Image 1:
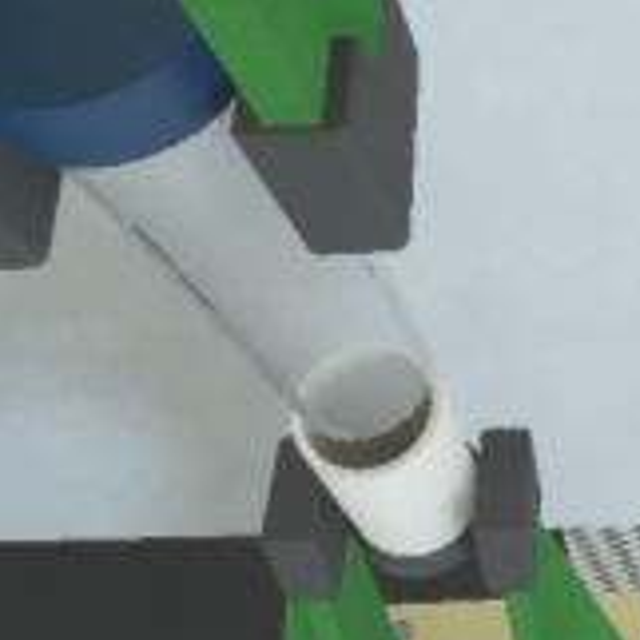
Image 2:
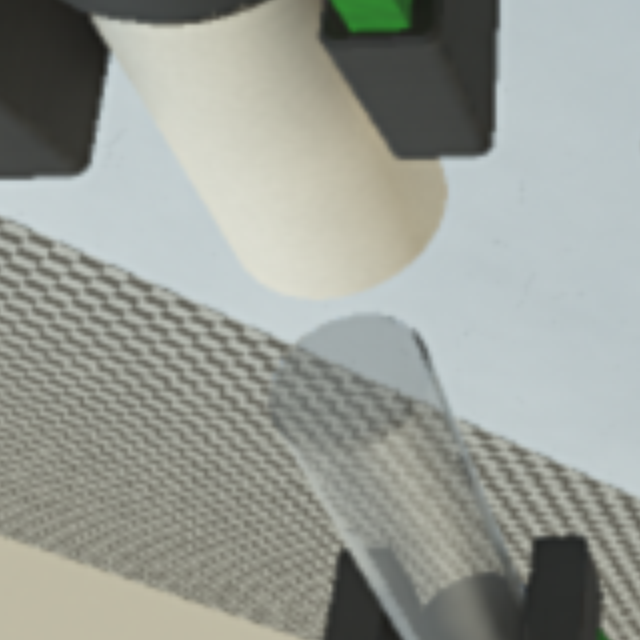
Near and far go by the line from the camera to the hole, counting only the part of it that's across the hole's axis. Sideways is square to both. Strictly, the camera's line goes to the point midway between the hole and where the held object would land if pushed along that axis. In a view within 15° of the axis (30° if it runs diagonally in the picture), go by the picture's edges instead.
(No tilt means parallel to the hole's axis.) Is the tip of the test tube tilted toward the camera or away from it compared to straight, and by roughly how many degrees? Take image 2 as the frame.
Away from the camera, 4.0°
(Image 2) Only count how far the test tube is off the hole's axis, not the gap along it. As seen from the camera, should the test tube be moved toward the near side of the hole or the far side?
far
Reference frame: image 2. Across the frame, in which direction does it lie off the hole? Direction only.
left
